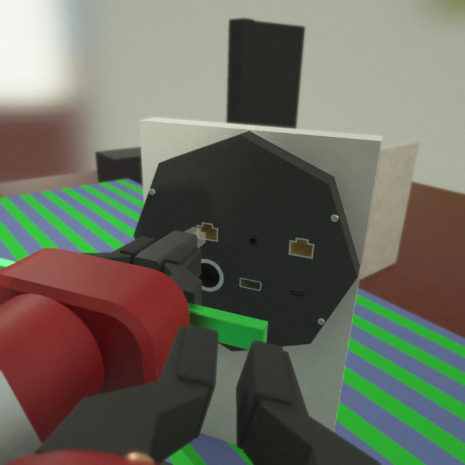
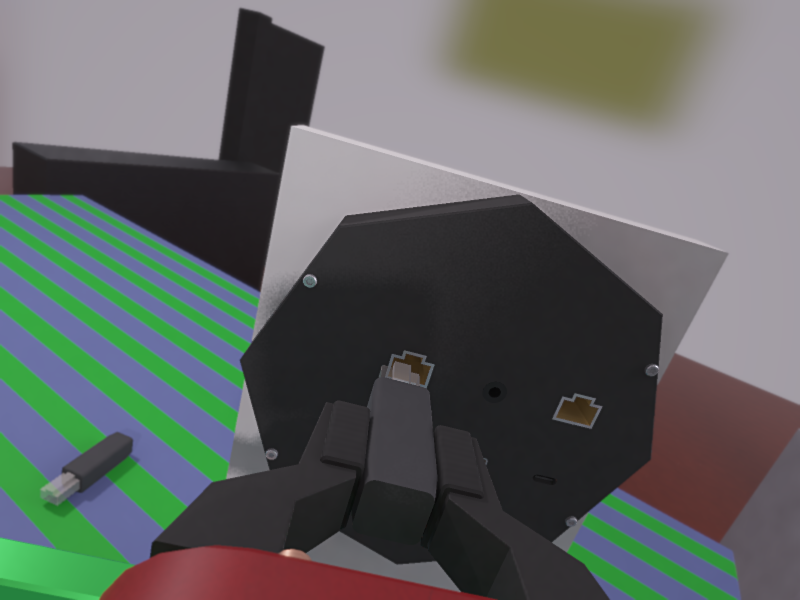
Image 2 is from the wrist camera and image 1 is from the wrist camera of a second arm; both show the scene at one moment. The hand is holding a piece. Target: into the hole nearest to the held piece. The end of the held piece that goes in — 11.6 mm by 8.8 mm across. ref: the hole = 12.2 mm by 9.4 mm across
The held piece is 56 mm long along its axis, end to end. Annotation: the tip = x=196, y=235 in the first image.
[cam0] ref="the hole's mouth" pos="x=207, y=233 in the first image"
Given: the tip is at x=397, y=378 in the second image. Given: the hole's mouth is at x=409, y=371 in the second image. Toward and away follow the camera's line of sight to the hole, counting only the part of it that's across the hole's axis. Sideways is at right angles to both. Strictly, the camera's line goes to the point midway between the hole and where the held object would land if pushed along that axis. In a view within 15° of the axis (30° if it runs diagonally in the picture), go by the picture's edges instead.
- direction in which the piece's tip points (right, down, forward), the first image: [0.36, -0.30, 0.88]
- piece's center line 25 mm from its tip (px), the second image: x=396, y=424
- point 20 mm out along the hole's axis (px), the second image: x=410, y=406
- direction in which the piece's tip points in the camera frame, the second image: [0.01, -0.31, 0.95]
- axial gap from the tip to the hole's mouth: 6.7 mm
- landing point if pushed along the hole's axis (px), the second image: x=398, y=367
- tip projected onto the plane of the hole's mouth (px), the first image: x=201, y=231
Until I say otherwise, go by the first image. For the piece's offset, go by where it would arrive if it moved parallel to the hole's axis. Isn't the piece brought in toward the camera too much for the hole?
No
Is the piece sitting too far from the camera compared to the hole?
Yes
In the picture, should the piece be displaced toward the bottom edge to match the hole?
Yes
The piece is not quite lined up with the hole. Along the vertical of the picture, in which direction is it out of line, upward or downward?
Upward
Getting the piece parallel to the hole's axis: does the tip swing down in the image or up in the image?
up
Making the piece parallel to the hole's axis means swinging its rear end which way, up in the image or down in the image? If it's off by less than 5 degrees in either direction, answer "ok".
ok
